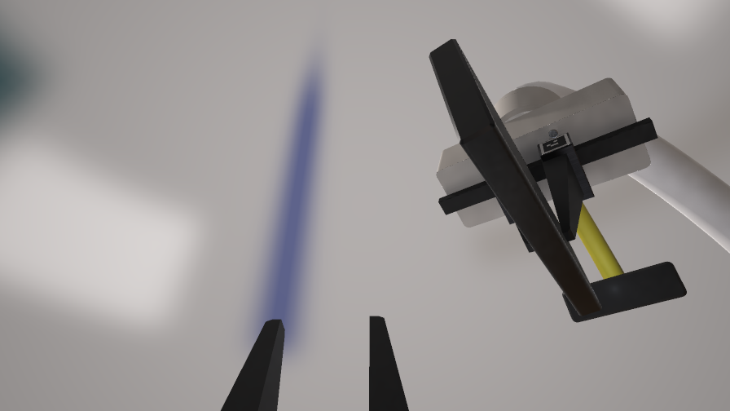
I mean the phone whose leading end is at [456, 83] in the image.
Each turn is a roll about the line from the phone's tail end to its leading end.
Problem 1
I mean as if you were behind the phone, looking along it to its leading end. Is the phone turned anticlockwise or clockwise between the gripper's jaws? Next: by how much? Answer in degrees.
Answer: 7° clockwise
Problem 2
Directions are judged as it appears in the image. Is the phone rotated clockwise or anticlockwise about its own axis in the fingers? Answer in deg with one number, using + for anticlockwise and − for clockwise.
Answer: 7
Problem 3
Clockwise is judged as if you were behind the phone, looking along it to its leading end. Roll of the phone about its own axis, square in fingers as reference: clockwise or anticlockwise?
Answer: Clockwise
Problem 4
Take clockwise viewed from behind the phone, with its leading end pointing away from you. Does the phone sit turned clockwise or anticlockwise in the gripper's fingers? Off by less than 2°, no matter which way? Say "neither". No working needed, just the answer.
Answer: Clockwise
